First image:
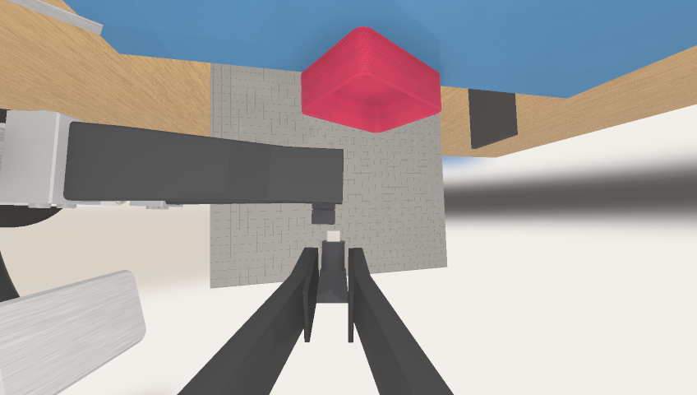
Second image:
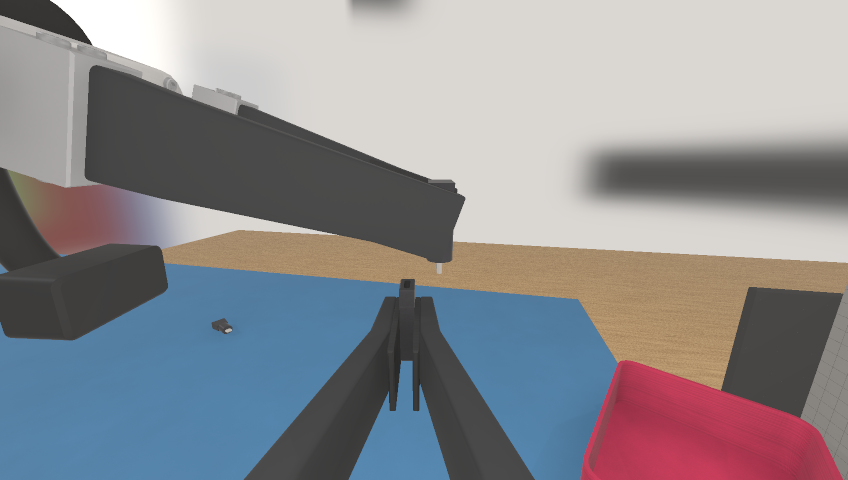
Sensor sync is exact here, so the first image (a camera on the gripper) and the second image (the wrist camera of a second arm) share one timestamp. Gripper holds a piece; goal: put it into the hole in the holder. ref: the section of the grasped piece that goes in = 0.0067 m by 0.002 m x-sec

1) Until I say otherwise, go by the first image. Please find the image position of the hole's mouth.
(323, 224)
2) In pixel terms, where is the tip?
(333, 230)
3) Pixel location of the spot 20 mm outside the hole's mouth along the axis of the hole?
(322, 269)
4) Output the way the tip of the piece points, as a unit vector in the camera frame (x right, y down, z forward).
[0.01, -1.00, 0.05]
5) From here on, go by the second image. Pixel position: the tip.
(439, 270)
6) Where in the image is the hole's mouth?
(407, 284)
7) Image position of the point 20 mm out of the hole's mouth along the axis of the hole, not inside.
(406, 232)
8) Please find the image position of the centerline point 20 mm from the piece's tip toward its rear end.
(440, 219)
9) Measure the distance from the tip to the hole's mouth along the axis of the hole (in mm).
4
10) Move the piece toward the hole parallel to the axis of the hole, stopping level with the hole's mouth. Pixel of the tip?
(438, 279)
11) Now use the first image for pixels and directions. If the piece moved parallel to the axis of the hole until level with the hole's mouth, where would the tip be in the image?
(333, 222)
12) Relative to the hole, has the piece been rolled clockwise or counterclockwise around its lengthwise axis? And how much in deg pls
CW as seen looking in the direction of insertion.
0°
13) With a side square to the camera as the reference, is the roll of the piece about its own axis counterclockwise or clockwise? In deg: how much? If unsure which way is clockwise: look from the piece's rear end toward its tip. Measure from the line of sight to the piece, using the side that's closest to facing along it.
Can't tell exactly from this view: somewhere between 4° clockwise and 31° counterclockwise. I'd look again from closer, or from another side.
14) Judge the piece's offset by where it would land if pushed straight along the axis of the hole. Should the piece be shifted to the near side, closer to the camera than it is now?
Yes
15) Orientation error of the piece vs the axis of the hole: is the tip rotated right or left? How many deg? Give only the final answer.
1° left
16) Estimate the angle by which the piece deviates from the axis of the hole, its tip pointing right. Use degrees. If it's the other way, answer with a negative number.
-1
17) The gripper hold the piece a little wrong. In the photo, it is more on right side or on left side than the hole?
Right side
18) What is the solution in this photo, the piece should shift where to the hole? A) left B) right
A
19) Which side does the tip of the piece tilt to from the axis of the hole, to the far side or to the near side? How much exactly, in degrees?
0°
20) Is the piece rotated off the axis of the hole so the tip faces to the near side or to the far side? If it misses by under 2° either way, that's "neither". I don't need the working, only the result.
neither
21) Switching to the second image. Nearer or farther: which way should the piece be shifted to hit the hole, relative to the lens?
Nearer
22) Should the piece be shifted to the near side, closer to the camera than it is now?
Yes
